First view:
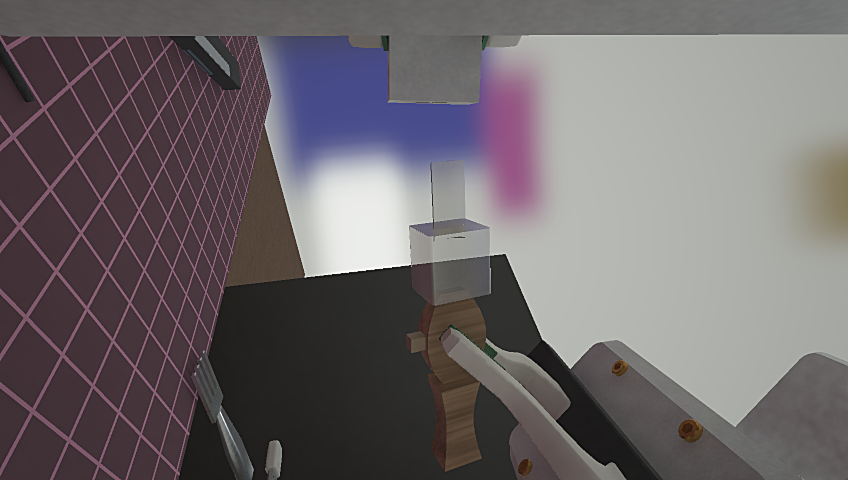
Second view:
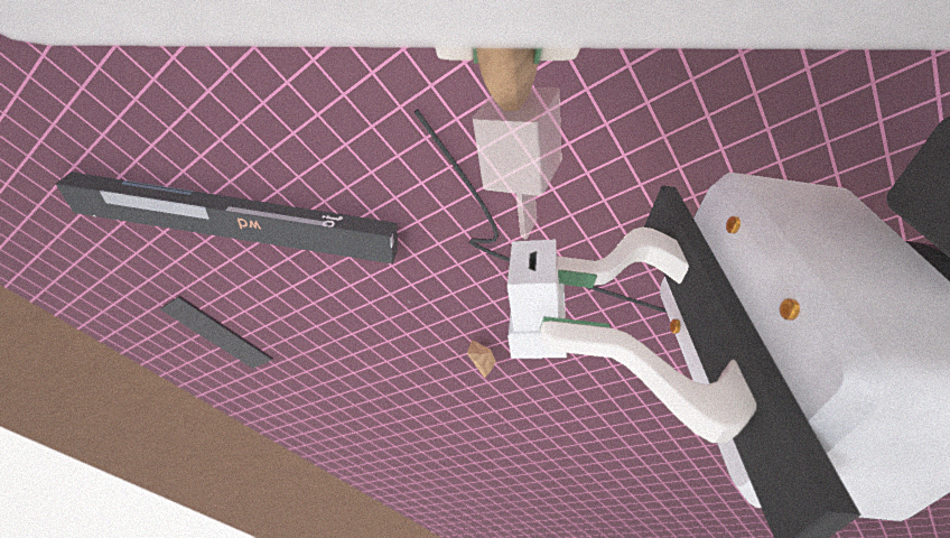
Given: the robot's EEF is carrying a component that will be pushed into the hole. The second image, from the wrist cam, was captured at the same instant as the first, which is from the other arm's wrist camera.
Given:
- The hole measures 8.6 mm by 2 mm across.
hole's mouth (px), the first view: [431, 102]
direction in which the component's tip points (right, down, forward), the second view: [0.14, 0.74, 0.66]
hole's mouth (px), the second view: [532, 261]
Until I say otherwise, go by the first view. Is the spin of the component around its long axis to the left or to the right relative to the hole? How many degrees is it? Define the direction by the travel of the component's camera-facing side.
16 deg right
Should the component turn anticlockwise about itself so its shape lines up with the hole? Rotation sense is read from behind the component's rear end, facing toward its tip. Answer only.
yes
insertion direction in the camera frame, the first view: [0.02, -0.97, -0.26]
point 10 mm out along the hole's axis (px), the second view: [529, 228]
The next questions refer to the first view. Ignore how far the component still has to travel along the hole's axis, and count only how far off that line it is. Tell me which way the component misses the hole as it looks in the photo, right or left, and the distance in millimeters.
Right, 3.8 millimeters
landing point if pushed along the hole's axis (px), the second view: [532, 270]
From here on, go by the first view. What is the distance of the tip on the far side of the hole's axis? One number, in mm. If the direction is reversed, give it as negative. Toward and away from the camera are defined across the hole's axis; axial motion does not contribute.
+0.5
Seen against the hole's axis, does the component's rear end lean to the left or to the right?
right
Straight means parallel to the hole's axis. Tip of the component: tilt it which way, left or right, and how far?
4° to the right
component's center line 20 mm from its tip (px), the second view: [521, 153]
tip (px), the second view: [528, 228]
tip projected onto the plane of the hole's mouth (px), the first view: [448, 102]
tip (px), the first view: [446, 161]
